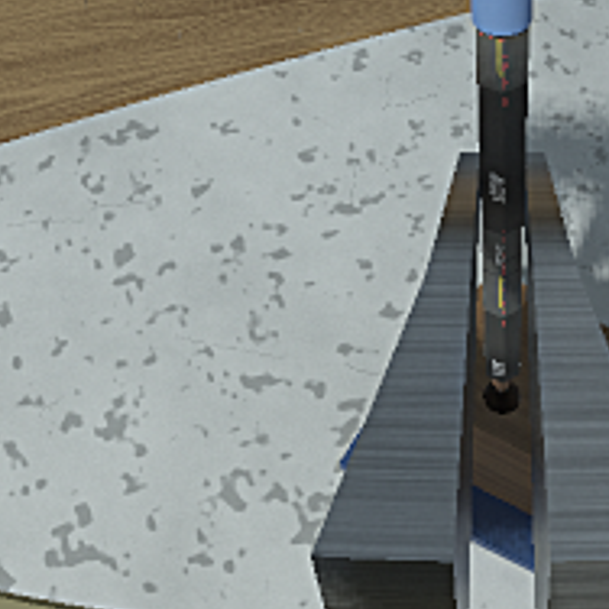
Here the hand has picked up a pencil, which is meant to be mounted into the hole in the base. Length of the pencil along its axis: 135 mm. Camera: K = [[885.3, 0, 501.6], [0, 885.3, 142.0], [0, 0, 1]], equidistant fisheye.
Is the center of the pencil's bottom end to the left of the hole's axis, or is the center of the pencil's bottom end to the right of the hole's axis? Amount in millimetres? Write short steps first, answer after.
Lower end at (502, 392), hole at (502, 396)
Gap along the axis ≈ 0.2 mm
Pushed straight in, it lands at (501, 392)
Its miss has a component of 1.6 px to the left
Scale that way ≈ 3.85 px/mm
Offset = 1.6 / 3.85 = 0.4 mm
=> Left, 0.4 mm

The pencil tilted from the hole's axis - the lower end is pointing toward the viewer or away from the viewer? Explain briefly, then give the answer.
Lower end at (502, 392)
50 mm back along its center line: (502, 285)
If it were straight, that would be at (535, 305)
The difference has a component of 7.8 px away from the viewer
At about 4.1 px/mm, that's 7.8 / 4.1 = 1.9 mm
Its top leans asin(1.9 / 50) = 2° that way, so its lower end points toward the viewer
=> Toward

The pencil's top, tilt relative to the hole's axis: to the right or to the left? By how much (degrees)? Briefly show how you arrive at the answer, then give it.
Lower end at (502, 392)
50 mm back along its center line: (502, 285)
If it were straight, that would be at (535, 305)
The difference has a component of 38.8 px to the left
At about 4.72 px/mm, that's 38.8 / 4.72 = 8.2 mm
Its top leans asin(8.2 / 50) = 9° that way, so its lower end points to the right
=> Left, 9°
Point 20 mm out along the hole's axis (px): (514, 366)
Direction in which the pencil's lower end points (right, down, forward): [0.00, 0.69, 0.73]
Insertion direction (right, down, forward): [-0.14, 0.61, 0.78]
